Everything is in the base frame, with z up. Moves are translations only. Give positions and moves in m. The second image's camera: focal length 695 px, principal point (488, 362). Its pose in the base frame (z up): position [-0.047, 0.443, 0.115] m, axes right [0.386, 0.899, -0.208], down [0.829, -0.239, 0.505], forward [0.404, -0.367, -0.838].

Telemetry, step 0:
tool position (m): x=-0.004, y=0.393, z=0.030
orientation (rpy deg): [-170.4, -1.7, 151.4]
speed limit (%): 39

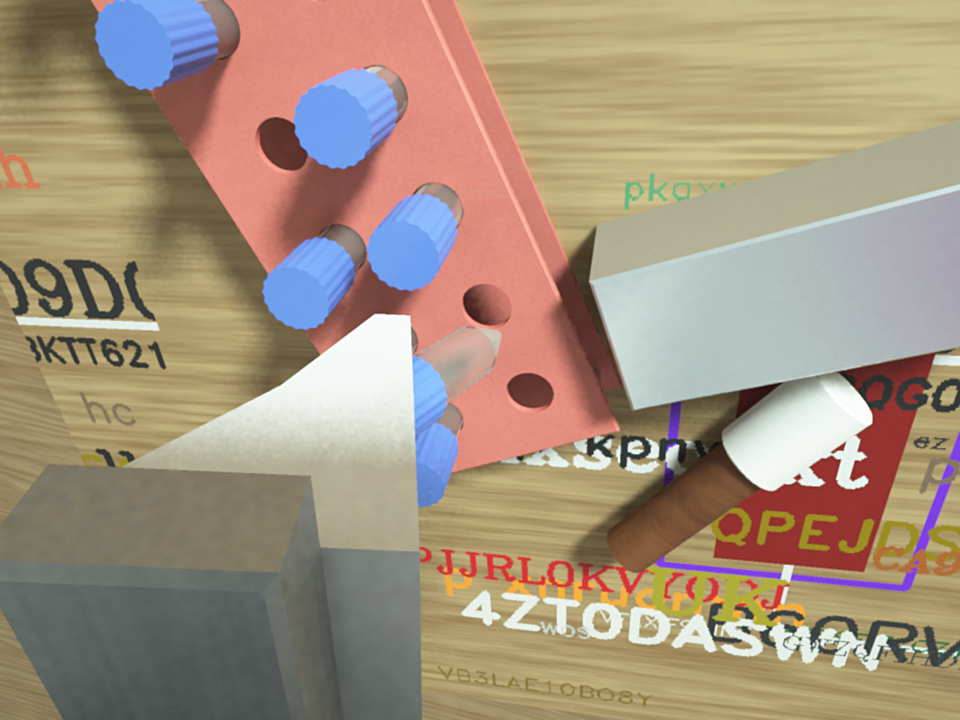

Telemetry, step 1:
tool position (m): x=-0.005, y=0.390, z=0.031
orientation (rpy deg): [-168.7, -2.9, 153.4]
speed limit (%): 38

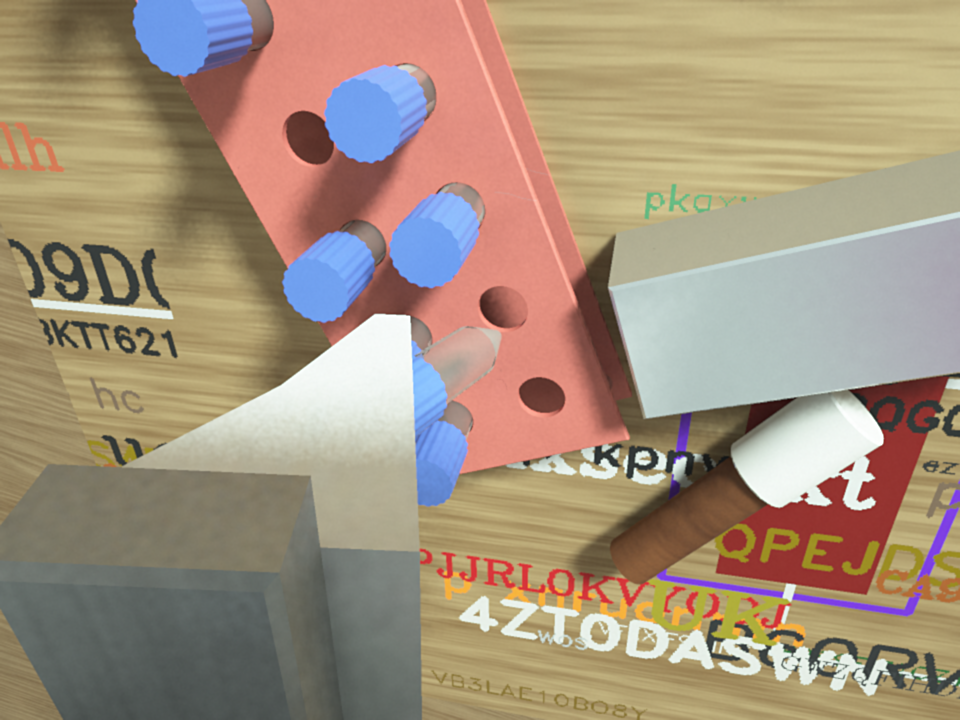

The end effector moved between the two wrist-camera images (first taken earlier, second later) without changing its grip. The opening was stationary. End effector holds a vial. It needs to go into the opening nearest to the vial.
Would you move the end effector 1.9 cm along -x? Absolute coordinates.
x=-0.024, y=0.390, z=0.031
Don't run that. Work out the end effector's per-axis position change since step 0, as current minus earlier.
x=-0.001, y=-0.003, z=0.001
